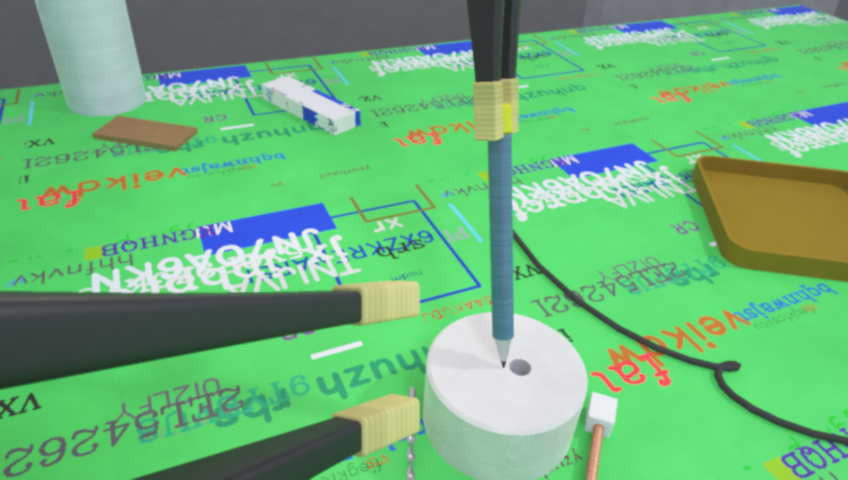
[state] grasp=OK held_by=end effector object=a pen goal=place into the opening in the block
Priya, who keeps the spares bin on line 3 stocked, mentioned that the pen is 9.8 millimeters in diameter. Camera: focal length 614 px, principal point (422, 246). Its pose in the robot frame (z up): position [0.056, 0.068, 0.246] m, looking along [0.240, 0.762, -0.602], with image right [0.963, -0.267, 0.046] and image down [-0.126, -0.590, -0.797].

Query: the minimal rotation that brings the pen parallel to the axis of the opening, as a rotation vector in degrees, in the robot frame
[21, 0, 0]
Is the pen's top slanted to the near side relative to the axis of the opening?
no
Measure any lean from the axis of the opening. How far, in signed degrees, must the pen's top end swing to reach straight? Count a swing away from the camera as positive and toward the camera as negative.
-18°
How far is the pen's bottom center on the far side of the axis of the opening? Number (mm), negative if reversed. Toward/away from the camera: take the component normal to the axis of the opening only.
-2.8
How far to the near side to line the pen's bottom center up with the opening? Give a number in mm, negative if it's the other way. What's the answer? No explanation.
-2.8
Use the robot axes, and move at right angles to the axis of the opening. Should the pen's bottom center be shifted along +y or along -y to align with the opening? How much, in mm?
-y, 1.2 mm
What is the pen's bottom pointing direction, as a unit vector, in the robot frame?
[0.00, -0.35, -0.94]
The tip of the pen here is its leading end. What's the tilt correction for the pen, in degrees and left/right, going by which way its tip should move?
10° left
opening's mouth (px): (520, 367)
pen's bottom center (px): (503, 367)
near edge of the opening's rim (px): (518, 375)
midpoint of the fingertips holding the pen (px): (497, 136)
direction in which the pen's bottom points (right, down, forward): [0.06, 0.95, 0.30]
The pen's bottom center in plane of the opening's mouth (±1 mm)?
yes
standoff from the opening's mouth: 0.3 mm
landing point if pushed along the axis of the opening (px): (503, 368)
